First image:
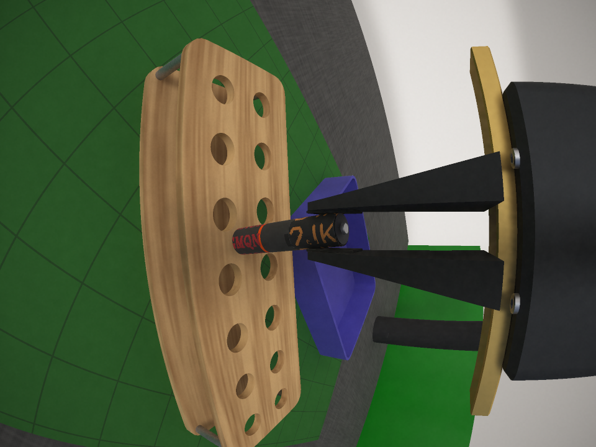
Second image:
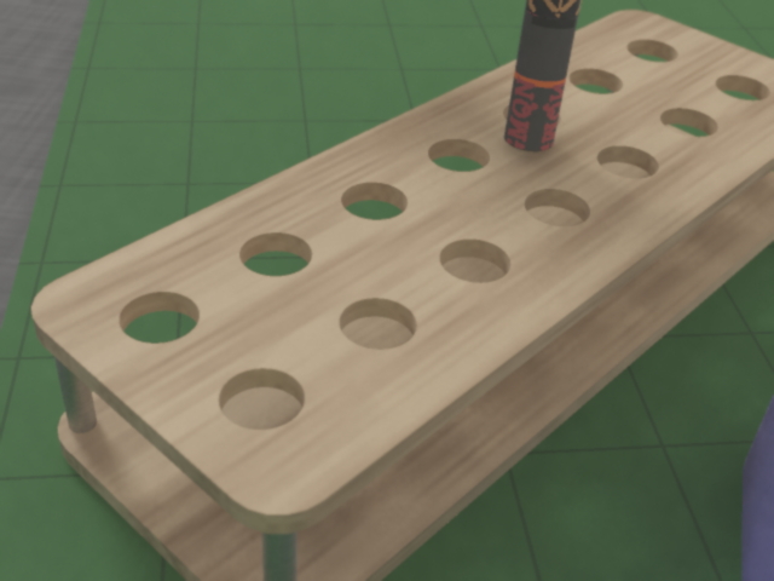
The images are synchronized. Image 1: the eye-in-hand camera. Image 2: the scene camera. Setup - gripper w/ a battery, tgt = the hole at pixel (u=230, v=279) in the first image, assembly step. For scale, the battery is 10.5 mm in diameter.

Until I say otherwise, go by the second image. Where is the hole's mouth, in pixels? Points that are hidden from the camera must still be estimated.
[458, 155]

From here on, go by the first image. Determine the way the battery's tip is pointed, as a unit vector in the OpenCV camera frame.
[-0.82, 0.11, 0.56]

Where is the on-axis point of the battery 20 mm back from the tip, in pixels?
[280, 236]

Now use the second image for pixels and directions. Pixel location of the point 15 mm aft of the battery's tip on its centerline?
[540, 73]

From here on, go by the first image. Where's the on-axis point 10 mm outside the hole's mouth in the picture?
[250, 282]

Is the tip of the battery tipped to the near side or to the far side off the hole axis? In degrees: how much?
5° to the far side

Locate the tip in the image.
[241, 241]

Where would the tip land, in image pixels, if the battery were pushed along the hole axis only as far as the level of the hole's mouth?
[240, 241]

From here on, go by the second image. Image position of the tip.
[528, 142]

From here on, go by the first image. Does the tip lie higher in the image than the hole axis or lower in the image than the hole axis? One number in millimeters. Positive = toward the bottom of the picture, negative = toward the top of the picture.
-15

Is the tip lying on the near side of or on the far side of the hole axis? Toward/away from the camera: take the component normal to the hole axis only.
far side

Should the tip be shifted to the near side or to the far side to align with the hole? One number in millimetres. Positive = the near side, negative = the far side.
3

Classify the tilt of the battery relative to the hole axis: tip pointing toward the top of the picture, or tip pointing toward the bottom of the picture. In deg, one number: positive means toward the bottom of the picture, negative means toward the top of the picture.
5

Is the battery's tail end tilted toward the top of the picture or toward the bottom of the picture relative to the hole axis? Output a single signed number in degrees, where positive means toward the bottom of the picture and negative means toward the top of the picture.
-5

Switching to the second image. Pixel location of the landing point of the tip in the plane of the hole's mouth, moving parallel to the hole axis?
[527, 145]

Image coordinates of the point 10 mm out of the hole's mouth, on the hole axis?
[464, 112]

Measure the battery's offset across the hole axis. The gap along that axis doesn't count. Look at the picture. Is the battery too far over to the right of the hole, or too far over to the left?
right
